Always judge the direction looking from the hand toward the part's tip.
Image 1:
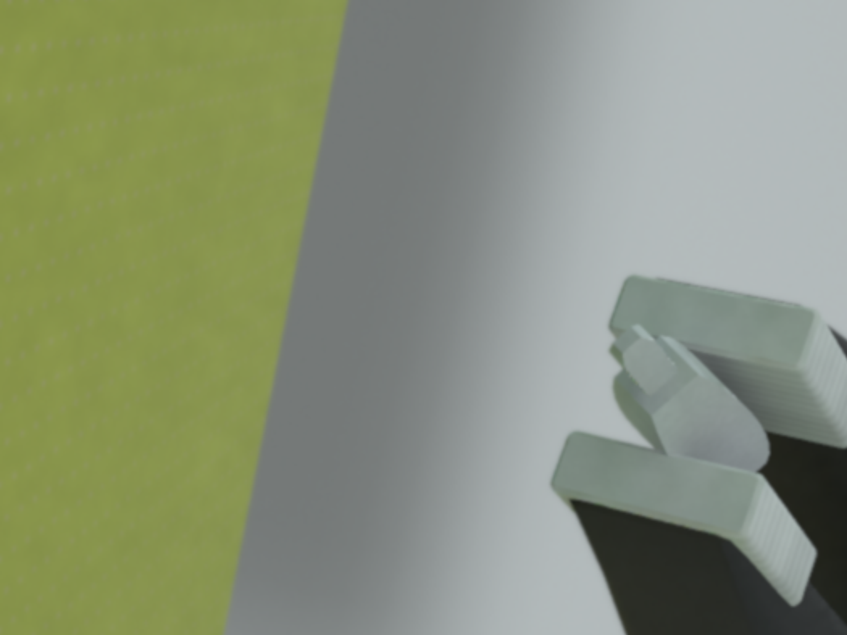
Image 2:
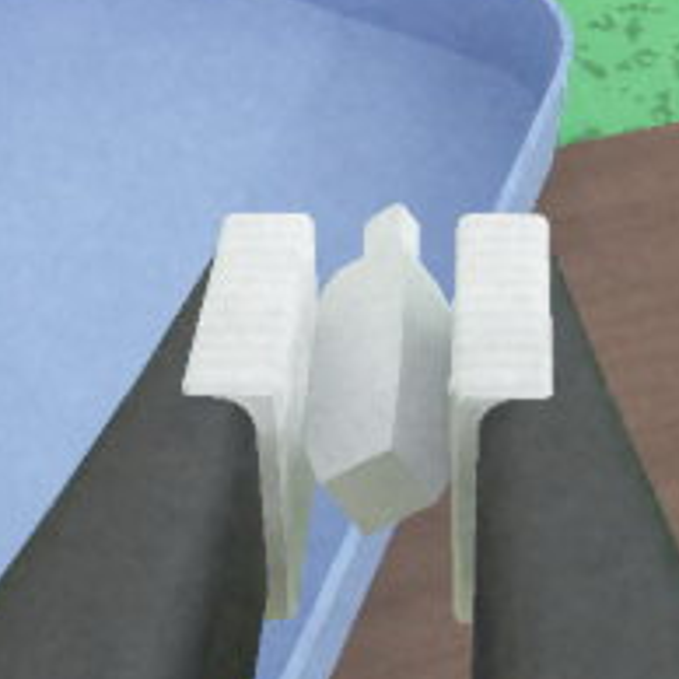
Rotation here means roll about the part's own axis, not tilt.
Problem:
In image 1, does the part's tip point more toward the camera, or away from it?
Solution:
Toward
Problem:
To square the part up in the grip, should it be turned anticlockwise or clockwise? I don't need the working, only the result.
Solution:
Clockwise
